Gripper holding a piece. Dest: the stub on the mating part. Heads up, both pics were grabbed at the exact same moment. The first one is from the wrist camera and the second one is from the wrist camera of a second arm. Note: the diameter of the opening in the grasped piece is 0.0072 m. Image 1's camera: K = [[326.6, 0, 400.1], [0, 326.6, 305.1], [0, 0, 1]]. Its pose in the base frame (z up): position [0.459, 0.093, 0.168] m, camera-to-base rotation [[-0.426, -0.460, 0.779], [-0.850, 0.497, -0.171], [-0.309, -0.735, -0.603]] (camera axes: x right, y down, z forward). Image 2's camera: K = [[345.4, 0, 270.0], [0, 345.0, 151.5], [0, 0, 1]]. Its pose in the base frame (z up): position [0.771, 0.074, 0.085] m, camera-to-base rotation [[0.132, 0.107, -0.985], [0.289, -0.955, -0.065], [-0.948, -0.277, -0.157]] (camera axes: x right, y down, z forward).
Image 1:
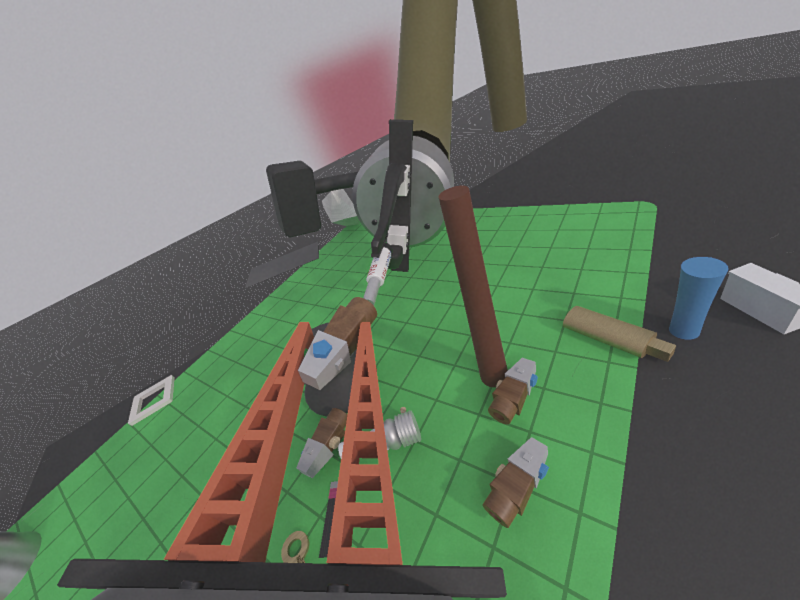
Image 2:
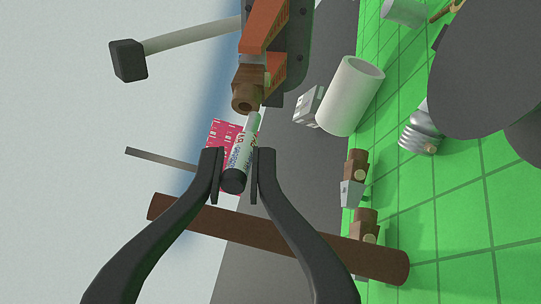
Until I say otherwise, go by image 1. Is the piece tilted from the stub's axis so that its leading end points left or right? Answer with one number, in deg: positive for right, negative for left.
+16.6
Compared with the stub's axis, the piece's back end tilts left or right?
left
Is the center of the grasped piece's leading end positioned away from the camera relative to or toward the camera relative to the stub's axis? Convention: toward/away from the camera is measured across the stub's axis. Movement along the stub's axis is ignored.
toward
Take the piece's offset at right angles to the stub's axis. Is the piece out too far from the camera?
No
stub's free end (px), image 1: (368, 303)
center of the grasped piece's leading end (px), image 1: (364, 308)
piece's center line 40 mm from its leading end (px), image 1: (315, 371)
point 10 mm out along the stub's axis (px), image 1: (363, 318)
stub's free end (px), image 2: (254, 116)
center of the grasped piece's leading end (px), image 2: (245, 106)
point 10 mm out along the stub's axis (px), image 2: (258, 105)
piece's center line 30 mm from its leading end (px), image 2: (254, 65)
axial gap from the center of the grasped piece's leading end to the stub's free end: 9.3 mm
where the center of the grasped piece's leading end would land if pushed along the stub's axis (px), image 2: (241, 117)
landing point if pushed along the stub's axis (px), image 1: (368, 295)
